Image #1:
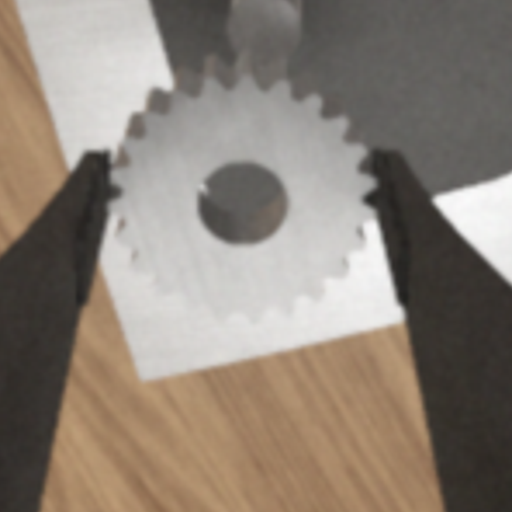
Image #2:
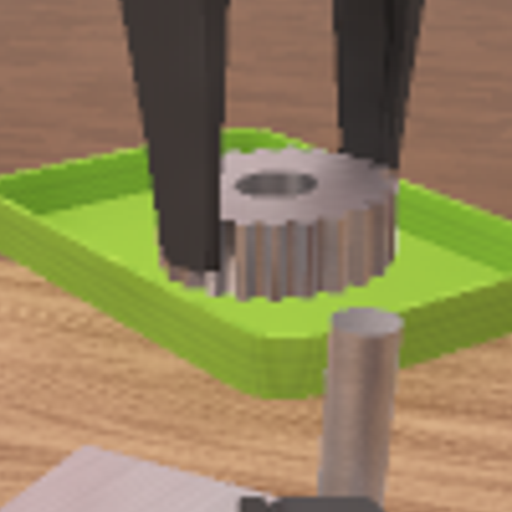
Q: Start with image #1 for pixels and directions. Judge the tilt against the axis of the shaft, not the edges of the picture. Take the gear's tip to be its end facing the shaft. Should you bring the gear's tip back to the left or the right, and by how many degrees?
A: The right, 3°
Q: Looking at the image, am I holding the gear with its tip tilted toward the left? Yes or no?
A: Yes
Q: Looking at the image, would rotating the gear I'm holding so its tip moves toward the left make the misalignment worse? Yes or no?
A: Yes
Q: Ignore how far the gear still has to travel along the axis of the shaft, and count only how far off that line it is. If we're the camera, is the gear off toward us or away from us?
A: away from us
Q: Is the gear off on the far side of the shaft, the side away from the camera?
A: Yes
